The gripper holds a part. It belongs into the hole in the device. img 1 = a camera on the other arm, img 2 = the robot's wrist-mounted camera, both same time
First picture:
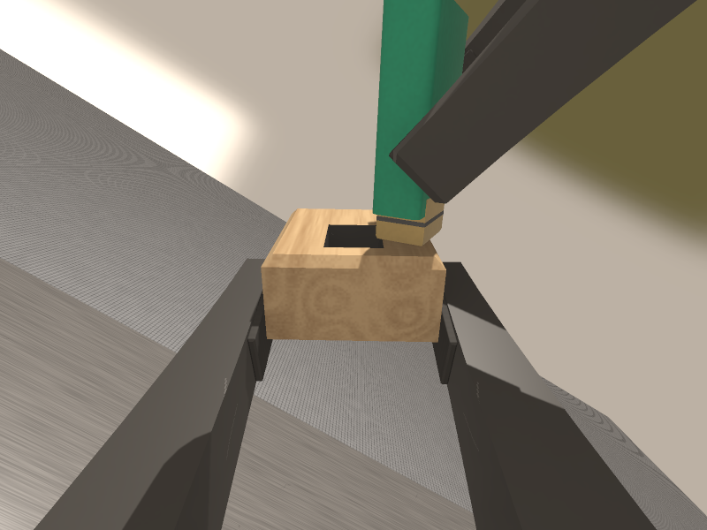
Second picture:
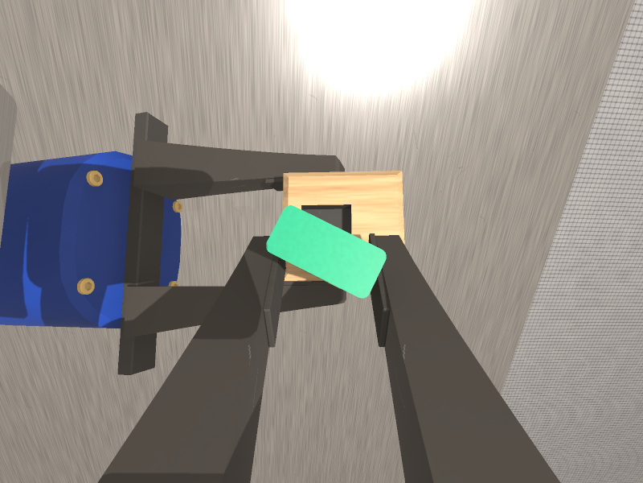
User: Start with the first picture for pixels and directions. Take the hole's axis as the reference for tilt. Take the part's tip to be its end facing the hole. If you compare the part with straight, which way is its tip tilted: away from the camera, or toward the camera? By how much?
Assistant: Toward the camera, 2 degrees

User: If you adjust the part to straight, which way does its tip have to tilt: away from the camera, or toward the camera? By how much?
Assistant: Away from the camera, 2 degrees

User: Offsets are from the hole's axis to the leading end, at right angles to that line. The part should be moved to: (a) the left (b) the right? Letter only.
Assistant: a

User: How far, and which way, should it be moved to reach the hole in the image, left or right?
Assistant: 11 mm left

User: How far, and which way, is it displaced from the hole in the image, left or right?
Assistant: 11 mm right
